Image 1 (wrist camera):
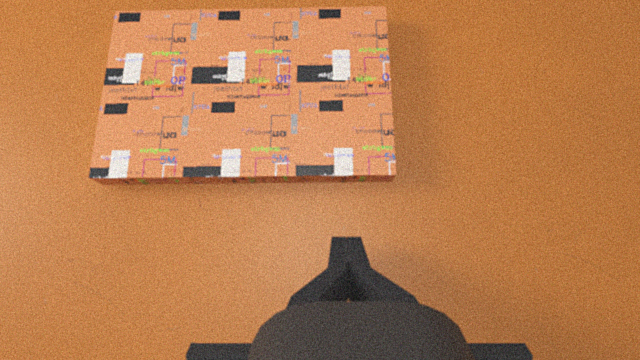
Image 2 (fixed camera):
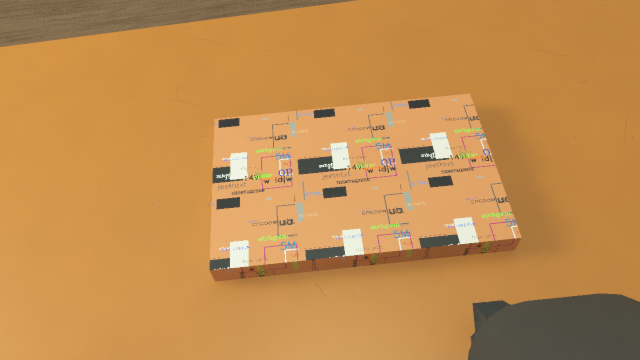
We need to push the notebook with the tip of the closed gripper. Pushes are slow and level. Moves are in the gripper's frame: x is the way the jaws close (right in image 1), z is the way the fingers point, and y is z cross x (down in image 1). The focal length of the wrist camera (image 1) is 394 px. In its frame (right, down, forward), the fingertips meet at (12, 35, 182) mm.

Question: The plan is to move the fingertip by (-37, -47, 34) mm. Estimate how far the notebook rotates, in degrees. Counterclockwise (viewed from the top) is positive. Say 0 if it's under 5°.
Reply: 0

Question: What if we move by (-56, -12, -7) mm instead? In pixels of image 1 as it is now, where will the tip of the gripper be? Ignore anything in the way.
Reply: (219, 239)
